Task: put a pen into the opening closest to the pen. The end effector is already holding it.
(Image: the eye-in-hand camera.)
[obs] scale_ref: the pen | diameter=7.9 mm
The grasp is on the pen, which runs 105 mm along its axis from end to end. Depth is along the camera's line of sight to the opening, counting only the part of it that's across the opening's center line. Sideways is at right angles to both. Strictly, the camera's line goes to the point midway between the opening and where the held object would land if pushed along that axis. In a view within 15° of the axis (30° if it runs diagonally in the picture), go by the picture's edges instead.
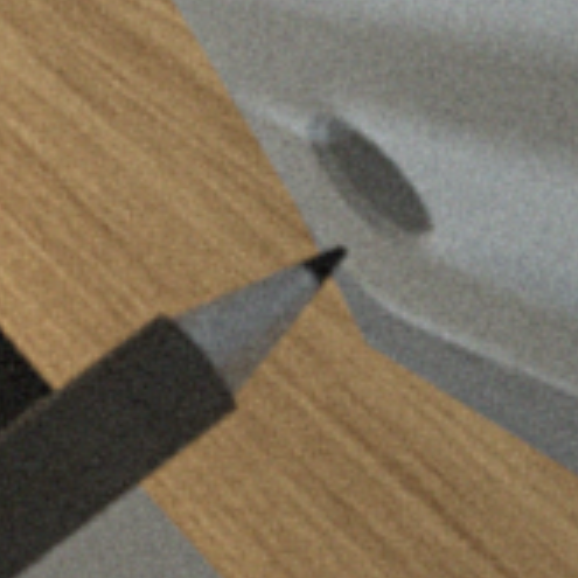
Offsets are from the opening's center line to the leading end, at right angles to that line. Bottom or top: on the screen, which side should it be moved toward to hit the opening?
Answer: top
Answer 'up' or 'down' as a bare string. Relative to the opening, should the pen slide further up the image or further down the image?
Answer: up
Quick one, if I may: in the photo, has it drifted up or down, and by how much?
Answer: Down, 2.4 mm
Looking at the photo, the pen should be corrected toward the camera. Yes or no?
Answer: Yes
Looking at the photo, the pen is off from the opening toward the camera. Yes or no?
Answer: No
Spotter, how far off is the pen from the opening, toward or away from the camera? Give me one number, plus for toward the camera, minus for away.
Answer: -1.4 mm
